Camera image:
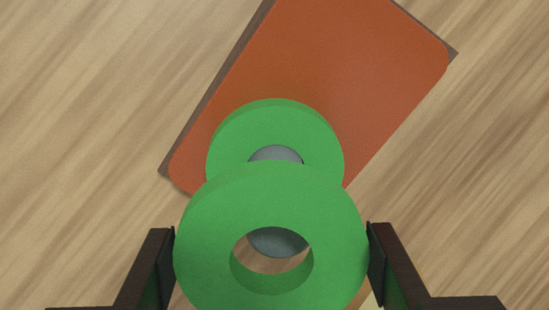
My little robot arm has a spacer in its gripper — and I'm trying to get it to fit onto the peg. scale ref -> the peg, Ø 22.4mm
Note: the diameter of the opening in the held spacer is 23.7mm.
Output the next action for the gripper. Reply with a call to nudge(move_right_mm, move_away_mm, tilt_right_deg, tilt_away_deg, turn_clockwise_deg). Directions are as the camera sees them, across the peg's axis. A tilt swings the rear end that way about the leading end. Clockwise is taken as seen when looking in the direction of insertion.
nudge(3.3, 2.1, 1, 1, 0)

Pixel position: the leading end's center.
[271, 242]

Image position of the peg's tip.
[281, 233]

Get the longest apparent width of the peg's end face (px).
59 px

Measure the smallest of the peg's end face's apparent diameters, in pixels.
48 px

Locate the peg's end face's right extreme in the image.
[310, 231]

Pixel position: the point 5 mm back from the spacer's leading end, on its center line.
[271, 252]

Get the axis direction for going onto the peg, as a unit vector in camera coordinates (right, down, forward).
[-0.04, -0.43, 0.90]

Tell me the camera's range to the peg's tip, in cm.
14.7 cm

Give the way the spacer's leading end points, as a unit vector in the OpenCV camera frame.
[-0.03, -0.42, 0.91]

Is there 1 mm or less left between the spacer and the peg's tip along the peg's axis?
no

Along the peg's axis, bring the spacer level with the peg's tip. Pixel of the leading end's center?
[270, 229]

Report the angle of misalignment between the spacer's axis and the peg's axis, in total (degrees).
1 degree
